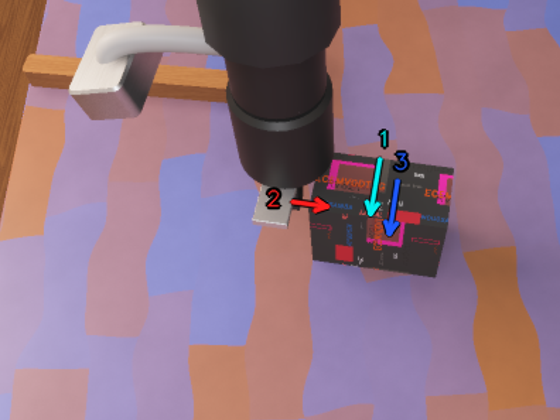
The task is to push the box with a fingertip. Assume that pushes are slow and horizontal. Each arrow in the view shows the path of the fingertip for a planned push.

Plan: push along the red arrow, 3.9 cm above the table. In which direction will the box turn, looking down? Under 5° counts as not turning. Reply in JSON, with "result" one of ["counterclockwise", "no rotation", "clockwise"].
{"result": "no rotation"}
